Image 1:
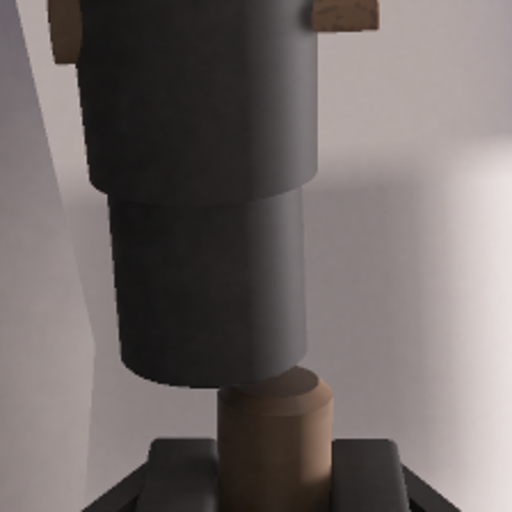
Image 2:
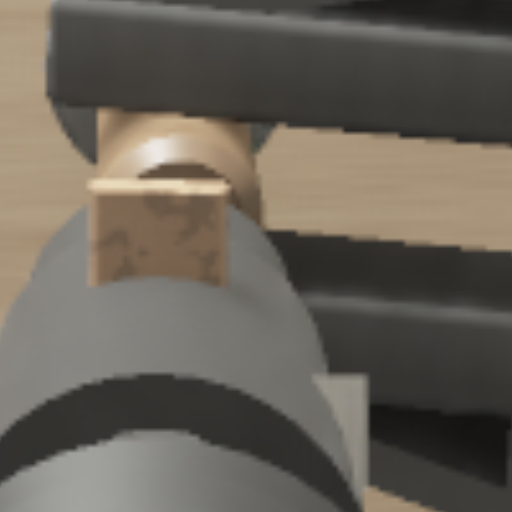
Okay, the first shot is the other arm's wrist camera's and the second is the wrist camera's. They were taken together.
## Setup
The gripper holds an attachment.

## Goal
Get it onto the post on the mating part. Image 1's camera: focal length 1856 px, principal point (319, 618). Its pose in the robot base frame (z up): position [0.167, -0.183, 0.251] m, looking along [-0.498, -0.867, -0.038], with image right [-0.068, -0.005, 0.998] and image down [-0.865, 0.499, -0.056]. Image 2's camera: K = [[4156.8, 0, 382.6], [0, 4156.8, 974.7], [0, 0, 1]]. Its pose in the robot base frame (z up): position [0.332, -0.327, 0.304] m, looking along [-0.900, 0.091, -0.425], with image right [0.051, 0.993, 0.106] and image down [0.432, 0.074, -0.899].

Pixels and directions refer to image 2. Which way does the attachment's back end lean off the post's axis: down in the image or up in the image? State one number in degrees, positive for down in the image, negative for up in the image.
3

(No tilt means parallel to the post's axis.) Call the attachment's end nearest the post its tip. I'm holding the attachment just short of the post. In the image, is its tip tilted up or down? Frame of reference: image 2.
Up

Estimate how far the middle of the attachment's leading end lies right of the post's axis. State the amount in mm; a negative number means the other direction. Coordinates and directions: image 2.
-1.2

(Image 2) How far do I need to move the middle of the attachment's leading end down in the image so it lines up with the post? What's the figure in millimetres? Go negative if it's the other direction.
-4.8

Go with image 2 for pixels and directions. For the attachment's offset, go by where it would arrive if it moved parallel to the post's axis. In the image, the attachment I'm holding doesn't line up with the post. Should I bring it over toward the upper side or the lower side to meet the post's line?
upper
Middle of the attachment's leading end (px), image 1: (214, 354)
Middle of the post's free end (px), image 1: (275, 380)
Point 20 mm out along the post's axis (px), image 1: (277, 128)
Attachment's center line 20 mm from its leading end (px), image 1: (199, 99)
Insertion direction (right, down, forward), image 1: [-0.02, 0.87, 0.50]
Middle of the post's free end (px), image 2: (180, 225)
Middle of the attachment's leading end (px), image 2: (159, 319)
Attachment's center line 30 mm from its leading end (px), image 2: (158, 476)
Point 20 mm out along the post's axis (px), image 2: (186, 297)
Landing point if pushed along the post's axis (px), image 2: (159, 312)
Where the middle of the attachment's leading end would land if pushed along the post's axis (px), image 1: (214, 375)

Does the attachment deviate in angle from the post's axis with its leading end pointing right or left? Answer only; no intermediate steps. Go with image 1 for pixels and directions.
Right
